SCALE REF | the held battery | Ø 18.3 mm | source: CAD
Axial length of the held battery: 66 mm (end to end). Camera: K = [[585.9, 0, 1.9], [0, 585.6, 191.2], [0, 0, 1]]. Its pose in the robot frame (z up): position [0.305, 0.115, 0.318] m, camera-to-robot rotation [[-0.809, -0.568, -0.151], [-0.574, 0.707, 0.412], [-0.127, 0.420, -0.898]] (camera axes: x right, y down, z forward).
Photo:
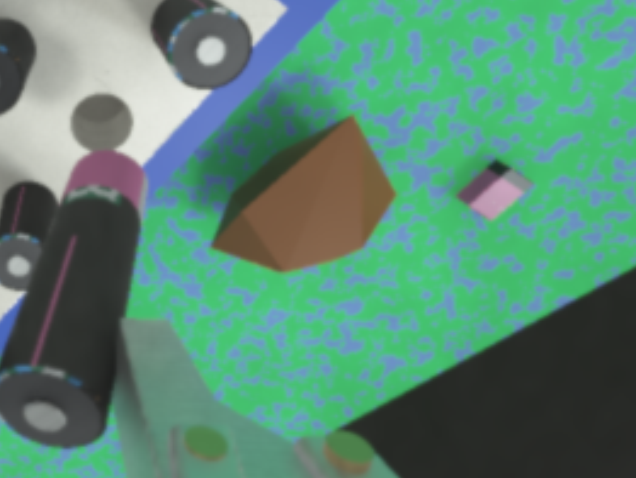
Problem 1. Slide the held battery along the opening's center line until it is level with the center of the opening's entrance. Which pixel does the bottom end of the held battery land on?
(103, 125)

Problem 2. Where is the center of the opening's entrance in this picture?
(101, 123)

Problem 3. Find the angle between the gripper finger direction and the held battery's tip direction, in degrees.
19 deg

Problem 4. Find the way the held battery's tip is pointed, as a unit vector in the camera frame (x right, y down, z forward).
[0.29, -0.53, 0.80]

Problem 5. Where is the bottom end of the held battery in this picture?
(108, 182)

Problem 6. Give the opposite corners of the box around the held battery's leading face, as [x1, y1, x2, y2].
[70, 149, 148, 214]

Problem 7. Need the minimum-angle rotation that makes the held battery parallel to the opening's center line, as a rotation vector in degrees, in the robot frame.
[12, -3, 0]

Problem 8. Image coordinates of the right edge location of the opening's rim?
(133, 120)

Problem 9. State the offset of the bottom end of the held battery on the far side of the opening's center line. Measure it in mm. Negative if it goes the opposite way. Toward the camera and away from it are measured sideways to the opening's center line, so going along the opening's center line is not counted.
0.7

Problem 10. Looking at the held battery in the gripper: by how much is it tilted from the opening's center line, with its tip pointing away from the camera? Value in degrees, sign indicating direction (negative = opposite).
-7

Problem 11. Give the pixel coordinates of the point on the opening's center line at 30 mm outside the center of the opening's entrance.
(104, 160)

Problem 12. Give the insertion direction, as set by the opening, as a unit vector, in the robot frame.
[0.00, 0.00, -1.00]
